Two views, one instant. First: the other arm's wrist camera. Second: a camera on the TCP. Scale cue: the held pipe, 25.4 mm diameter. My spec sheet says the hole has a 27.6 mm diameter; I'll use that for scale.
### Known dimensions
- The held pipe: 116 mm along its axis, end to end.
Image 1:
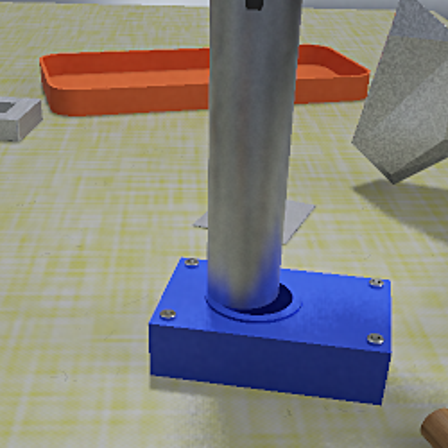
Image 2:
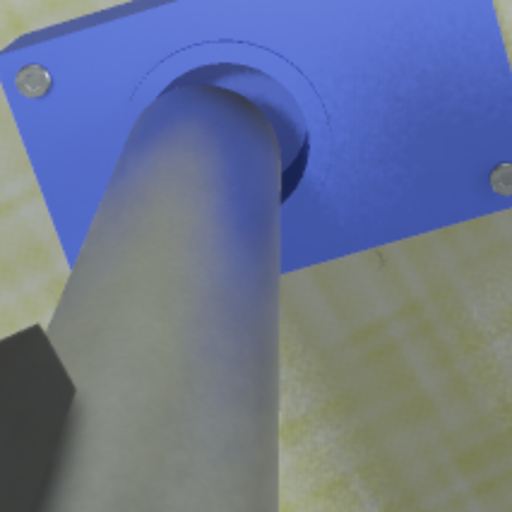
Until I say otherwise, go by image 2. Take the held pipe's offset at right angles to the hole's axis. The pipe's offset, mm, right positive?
-3.0 mm

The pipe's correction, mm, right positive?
3.0 mm

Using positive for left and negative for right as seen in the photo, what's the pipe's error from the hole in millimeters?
+3.0 mm

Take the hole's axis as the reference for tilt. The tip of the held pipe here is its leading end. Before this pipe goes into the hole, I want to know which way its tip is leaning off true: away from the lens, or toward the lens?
Toward the lens

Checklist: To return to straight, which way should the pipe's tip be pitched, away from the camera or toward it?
The tip should be pitched 2.3° away from the camera.

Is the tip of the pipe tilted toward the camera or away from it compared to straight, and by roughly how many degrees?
Toward the camera, 2.3°

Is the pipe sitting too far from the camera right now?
Yes

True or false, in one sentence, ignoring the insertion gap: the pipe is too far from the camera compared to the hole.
True, it is too far from the camera.

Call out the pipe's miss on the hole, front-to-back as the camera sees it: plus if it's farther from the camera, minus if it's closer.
+2.8 mm
